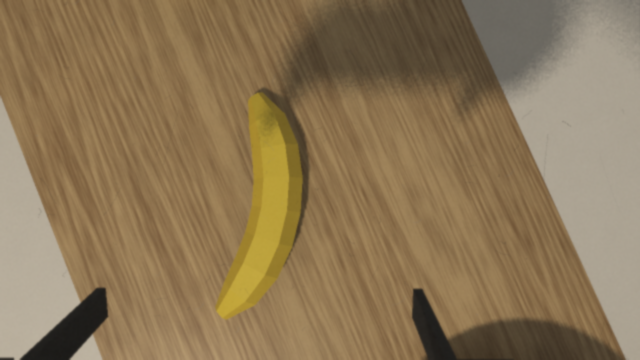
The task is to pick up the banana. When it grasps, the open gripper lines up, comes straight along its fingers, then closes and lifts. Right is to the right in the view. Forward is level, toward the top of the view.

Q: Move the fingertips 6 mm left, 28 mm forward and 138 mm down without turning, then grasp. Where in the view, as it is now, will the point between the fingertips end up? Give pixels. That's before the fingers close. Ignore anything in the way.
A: [277, 214]

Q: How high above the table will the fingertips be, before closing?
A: 9 mm

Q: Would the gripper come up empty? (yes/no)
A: no

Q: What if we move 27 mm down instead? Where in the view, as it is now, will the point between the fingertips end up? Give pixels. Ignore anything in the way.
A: [268, 290]

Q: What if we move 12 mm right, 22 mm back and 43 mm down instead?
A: [301, 340]
